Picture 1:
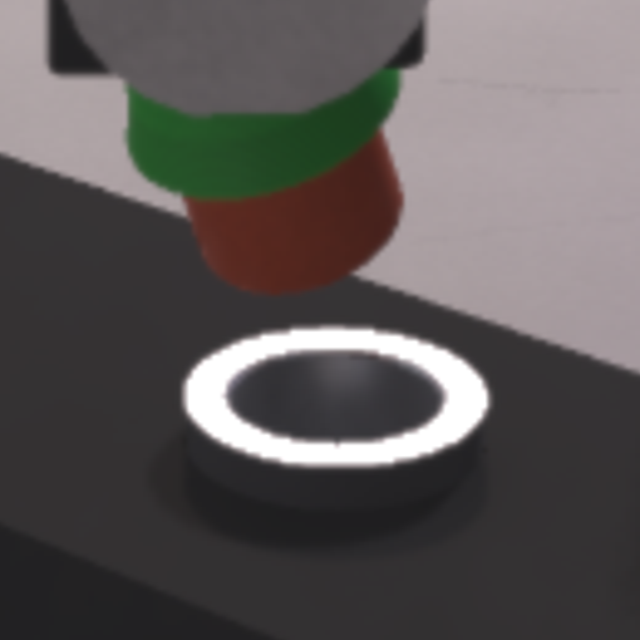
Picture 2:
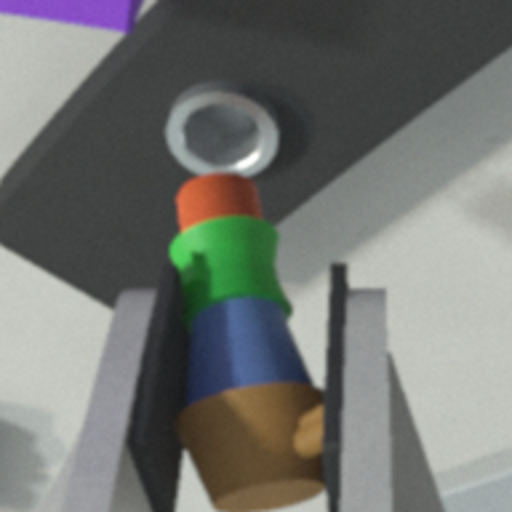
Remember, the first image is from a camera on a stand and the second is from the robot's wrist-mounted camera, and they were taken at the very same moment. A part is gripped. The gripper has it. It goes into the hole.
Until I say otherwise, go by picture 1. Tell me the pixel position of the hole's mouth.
(335, 395)
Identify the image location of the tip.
(304, 228)
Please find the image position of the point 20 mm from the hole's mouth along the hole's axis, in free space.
(340, 31)
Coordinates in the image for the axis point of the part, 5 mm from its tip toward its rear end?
(278, 152)
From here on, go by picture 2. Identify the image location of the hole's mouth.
(221, 137)
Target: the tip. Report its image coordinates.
(217, 193)
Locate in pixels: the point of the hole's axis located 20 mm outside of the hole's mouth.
(202, 239)
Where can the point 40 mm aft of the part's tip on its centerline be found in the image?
(267, 491)
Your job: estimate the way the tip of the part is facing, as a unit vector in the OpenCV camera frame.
[-0.21, -0.91, 0.35]
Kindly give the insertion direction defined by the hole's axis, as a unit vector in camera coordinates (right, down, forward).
[0.00, -0.79, 0.62]
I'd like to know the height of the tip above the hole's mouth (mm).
10 mm
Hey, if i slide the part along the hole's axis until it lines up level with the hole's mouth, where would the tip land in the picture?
(225, 147)
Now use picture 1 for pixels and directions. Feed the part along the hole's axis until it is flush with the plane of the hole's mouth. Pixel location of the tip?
(302, 399)
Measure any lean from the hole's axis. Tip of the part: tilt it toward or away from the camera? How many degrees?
Toward, 15°
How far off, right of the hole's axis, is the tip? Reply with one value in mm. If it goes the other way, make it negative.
-2
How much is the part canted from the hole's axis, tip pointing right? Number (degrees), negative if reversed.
15
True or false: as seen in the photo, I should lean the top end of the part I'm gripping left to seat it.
False
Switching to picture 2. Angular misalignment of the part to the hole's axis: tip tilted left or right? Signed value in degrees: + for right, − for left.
-16
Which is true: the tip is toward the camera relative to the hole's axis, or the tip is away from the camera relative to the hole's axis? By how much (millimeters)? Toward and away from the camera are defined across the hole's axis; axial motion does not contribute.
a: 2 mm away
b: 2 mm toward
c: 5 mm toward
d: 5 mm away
a
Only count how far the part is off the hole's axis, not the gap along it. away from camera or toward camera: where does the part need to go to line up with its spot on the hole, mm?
toward camera, 2 mm
